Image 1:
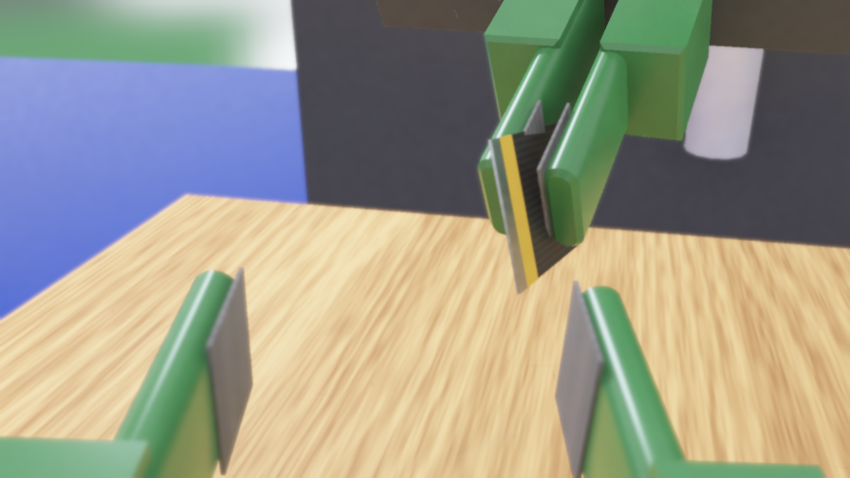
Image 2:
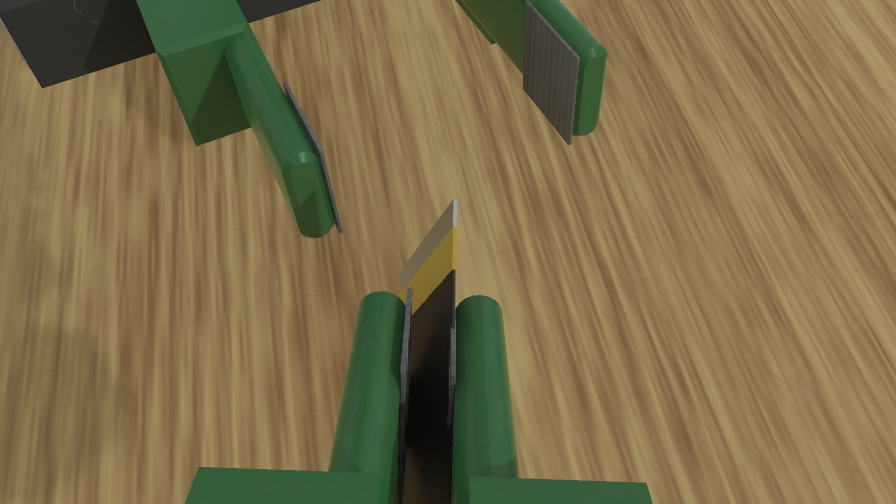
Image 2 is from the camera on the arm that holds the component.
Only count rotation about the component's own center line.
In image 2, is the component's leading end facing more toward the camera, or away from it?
Away

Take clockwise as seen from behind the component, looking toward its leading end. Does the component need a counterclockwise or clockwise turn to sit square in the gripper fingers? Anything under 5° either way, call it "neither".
Counterclockwise

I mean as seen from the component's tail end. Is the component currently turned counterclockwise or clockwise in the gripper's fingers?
Clockwise

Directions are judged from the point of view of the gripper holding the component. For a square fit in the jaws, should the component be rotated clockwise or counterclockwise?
Counterclockwise

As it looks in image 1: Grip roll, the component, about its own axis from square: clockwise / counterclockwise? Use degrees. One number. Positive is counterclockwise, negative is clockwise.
17
